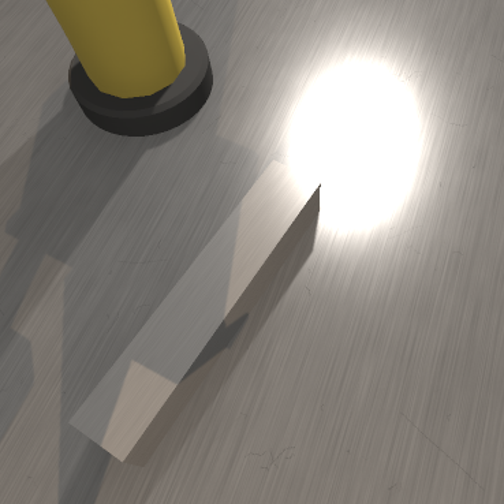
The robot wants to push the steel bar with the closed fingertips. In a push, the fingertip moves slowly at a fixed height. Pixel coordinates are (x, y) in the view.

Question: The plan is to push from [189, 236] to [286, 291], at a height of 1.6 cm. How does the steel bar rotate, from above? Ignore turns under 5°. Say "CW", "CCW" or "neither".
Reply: CW
